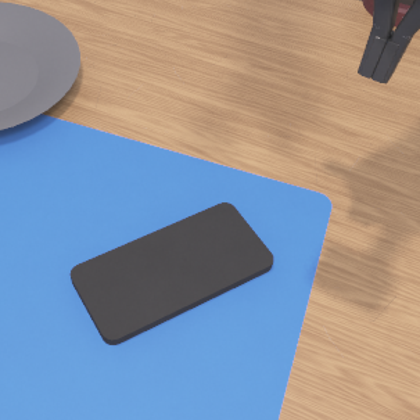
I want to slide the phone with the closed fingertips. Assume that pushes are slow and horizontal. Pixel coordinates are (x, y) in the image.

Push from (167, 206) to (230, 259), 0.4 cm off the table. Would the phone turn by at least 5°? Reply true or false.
true
